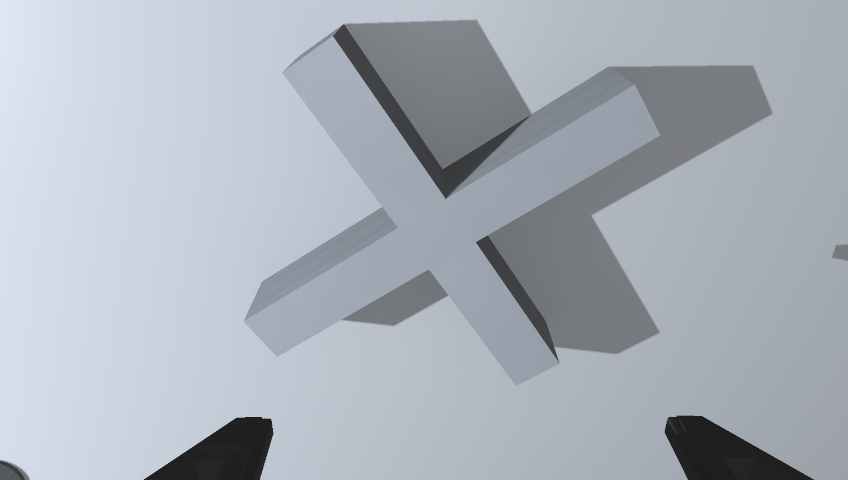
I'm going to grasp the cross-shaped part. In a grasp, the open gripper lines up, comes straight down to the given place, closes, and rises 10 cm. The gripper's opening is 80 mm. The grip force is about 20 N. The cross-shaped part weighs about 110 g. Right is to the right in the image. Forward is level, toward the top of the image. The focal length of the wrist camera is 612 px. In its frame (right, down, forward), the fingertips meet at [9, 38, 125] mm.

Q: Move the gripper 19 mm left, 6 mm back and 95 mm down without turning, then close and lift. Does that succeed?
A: Yes

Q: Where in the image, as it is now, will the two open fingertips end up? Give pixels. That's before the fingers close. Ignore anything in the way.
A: [278, 243] and [508, 242]

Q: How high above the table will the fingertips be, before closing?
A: 8 mm

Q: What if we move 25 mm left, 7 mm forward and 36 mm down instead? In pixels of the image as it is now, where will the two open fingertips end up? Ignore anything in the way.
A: [200, 302] and [519, 301]
